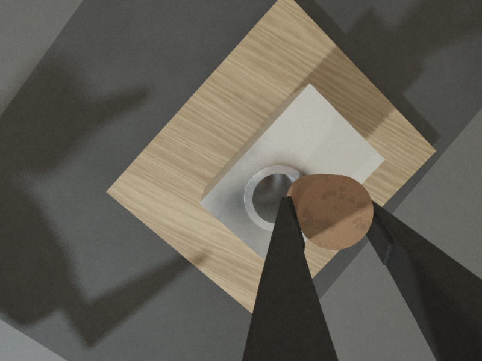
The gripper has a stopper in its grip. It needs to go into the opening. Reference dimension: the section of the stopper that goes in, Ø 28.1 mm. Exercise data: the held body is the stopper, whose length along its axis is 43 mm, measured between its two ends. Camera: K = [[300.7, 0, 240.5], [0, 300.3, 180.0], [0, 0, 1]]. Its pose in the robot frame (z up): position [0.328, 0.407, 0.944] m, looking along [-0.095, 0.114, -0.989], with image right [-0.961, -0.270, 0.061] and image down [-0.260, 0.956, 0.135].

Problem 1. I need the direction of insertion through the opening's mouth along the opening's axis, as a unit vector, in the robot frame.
[0.00, 0.00, -1.00]
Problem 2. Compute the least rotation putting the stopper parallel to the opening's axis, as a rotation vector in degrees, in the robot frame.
[-2, -4, 0]
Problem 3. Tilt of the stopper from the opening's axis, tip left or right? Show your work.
Tip at (309, 197)
30 mm back along its center line: (325, 207)
If it were straight, that would be at (329, 211)
The difference has a component of 4.1 px left
At about 2.26 px/mm, that's 4.1 / 2.26 = 1.8 mm
Its tail end leans asin(1.8 / 30) = 3° that way, so its tip points right
Answer: right
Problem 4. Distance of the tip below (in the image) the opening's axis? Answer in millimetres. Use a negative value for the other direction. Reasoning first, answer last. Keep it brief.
Tip at (309, 197), opening at (277, 198)
Gap along the axis ≈ 10.5 mm
Pushed straight in, it lands at (304, 194)
Its miss has a component of 4.3 px toward the top of the picture
Scale that way ≈ 1.73 px/mm
Offset = 4.3 / 1.73 = 2.5 mm
Answer: -2.5
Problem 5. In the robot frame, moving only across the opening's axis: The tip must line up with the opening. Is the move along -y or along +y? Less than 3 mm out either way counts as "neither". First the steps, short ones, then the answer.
Move right ≈ -15.4 mm, along [-0.96, -0.27, 0.00]
Move toward the bottom of the picture ≈ 2.5 mm, along [-0.27, 0.96, 0.00]
y: -15.4 × -0.27 + 2.5 × 0.96 = 6.6 mm
Answer: +y
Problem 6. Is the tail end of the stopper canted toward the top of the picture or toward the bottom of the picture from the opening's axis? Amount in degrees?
up, 3°
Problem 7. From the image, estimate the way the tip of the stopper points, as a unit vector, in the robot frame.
[-0.07, 0.04, -1.00]
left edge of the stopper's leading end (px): (286, 197)
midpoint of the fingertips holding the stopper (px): (322, 205)
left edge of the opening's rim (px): (252, 199)
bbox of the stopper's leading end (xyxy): [287, 174, 332, 220]
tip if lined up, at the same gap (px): (281, 202)
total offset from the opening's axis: 15.5 mm
